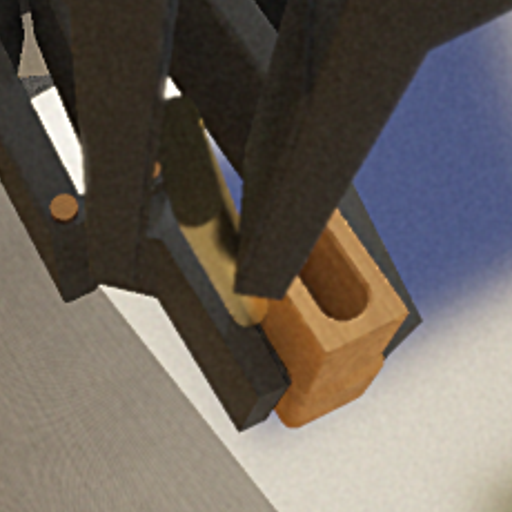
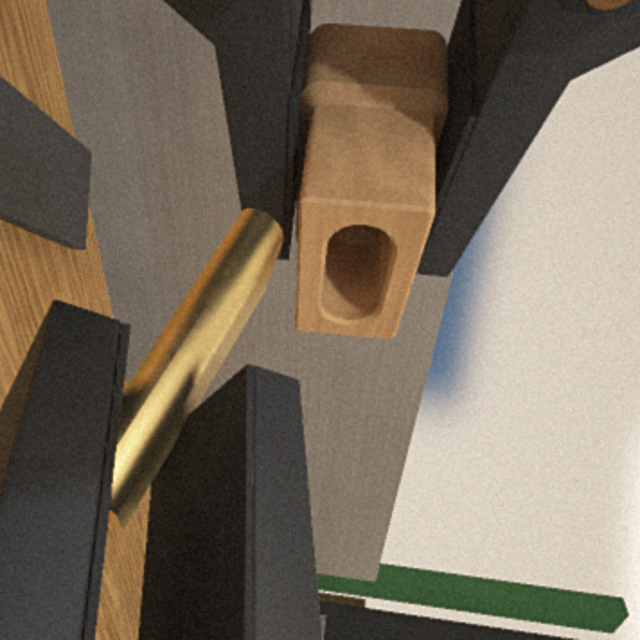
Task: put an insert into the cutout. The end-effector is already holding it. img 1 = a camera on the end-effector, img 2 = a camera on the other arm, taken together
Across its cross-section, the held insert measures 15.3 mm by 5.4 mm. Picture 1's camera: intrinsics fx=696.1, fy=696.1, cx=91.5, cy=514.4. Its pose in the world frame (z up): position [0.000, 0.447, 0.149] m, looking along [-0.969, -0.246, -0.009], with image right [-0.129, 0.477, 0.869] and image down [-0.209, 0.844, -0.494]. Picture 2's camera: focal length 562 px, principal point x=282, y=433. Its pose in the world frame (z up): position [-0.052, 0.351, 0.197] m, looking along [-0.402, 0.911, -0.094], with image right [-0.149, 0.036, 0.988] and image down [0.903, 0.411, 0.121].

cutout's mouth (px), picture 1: x=325, y=270
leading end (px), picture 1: x=240, y=277
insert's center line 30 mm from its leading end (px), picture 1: x=192, y=176
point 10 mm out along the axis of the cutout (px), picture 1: x=342, y=229
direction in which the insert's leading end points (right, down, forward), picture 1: [0.37, 0.05, 0.93]
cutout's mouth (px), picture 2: x=354, y=281
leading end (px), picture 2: x=253, y=256
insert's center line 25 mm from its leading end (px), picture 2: x=140, y=437
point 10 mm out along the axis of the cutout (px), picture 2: x=349, y=350
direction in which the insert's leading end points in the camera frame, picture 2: [0.43, -0.83, 0.35]
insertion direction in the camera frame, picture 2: [0.11, -0.91, 0.41]
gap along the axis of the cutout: 1.5 mm
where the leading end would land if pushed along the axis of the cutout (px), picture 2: x=254, y=246
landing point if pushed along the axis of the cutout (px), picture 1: x=239, y=283

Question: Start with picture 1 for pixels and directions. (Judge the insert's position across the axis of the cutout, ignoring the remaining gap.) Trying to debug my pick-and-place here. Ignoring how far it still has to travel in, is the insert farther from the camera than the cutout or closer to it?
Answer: Closer

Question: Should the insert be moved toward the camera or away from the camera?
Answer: away from the camera

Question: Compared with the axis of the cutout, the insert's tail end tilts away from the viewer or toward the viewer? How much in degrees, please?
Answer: toward, 14 deg

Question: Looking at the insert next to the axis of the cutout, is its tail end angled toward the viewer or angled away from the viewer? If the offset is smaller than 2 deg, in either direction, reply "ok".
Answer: toward

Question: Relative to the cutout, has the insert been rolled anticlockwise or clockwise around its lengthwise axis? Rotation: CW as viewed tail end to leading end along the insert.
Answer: clockwise

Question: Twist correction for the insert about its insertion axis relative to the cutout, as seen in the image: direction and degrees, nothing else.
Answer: counterclockwise 14°

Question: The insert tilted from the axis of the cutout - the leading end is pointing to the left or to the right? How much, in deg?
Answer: right, 13 deg

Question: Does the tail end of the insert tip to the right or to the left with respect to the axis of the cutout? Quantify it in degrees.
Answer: left, 13 deg

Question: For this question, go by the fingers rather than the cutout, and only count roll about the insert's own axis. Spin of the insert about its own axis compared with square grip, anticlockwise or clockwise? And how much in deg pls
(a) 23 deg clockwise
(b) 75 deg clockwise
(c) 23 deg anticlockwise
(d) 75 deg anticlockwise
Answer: c

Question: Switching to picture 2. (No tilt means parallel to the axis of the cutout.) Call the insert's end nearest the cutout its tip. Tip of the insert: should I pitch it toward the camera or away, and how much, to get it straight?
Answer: Away, 2°

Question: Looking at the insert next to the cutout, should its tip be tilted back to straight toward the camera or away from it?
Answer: Its tip should be tilted back away from the camera.

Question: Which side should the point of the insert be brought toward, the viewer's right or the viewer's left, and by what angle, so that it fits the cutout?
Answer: The viewer's left, 19°

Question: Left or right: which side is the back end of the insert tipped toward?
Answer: Left
